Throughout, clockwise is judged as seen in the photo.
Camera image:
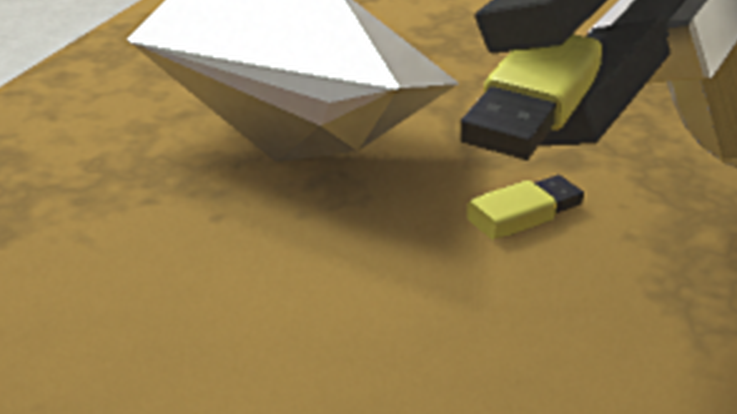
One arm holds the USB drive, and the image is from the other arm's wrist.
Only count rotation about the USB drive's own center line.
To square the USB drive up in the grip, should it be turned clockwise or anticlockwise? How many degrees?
anticlockwise, 24.0°
